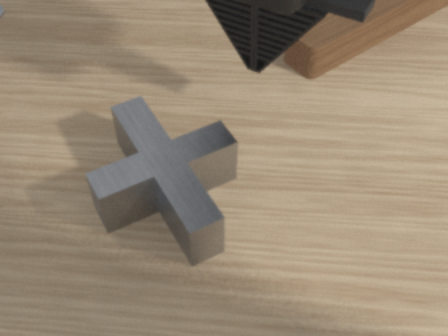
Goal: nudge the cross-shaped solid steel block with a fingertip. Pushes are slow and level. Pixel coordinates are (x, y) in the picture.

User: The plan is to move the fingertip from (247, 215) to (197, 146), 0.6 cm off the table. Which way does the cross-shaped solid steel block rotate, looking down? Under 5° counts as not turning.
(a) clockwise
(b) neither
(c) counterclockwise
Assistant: c

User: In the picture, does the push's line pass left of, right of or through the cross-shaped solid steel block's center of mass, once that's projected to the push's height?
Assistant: Right of it

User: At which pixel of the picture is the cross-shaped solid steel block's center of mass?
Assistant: (165, 176)

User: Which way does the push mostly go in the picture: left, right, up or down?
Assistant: up
